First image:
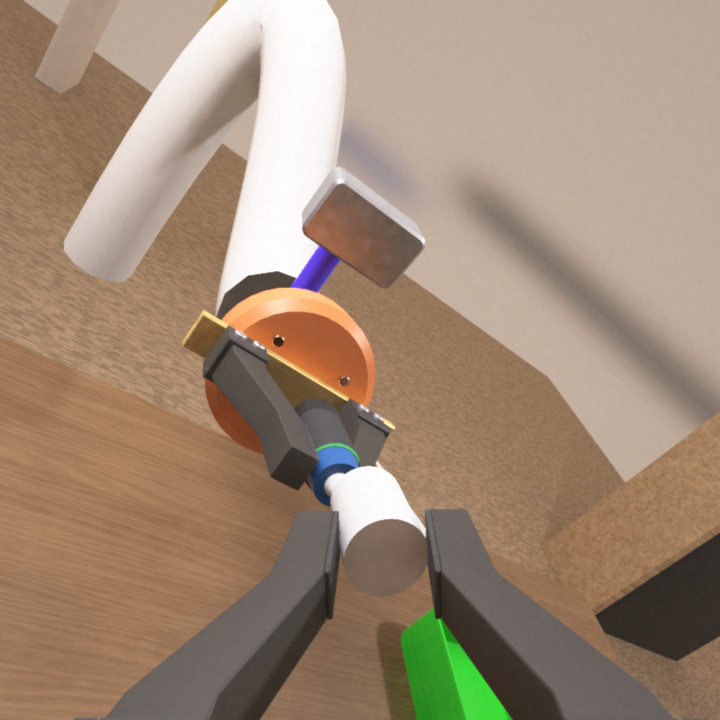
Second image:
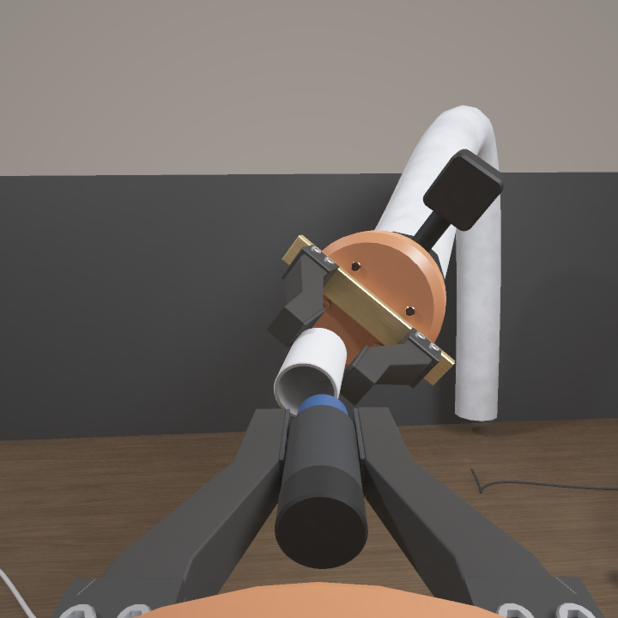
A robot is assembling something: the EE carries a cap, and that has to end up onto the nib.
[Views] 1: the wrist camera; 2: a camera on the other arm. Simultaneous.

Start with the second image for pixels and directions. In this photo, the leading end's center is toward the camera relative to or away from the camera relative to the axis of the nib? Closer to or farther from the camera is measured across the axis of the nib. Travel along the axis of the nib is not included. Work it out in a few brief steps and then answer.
The second image: leading end at [305, 392], nib at [322, 407]
The first image: leading end at [365, 499], nib at [342, 496]
Let g be the gap along the axis, d the offset away from the second image's camera, and s the offset to the right in the second image
s ≈ -5.2 mm
In the second image it looks 4.2 mm out along the axis: 0.48 g - 0.88 d - 0.03 s = 4.2
In the first image it looks 3.1 mm out along the axis: 0.57 g + 0.53 d - 0.63 s = 3.1
Solving: g = 2.6 mm, d = -3.2 mm
Final answer: Toward
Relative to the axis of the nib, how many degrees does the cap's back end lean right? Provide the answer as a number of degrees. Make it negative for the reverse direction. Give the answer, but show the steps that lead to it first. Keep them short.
Leading end at [305, 392]
20 mm back along its center line: [315, 363]
If it were straight, that would be at [308, 365]
The difference has a component of 7.5 px right
At about 2.98 px/mm, that's 7.5 / 2.98 = 2.5 mm
Its back end leans asin(2.5 / 20) = 7° that way, so its leading end points left
Final answer: 7
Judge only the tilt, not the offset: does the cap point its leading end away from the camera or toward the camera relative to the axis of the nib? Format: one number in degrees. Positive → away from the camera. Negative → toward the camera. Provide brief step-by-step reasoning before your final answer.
Leading end at [305, 392]
20 mm back along its center line: [315, 363]
If it were straight, that would be at [308, 365]
The difference has a component of 2.4 px toward the camera
At about 2.76 px/mm, that's 2.4 / 2.76 = 0.9 mm
Its back end leans asin(0.9 / 20) = 3° that way, so its leading end points away from the camera
Final answer: 3
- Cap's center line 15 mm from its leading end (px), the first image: [376, 527]
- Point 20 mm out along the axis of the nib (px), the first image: [359, 541]
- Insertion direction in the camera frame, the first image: [-0.24, -0.32, 0.92]
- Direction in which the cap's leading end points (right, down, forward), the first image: [-0.16, -0.22, 0.96]
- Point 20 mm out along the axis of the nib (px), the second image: [322, 378]
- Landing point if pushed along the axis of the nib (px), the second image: [305, 396]
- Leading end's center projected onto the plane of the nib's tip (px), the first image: [363, 493]
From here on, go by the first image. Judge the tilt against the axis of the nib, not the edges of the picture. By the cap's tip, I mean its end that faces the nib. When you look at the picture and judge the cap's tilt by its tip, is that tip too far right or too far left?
The tip is too far right.
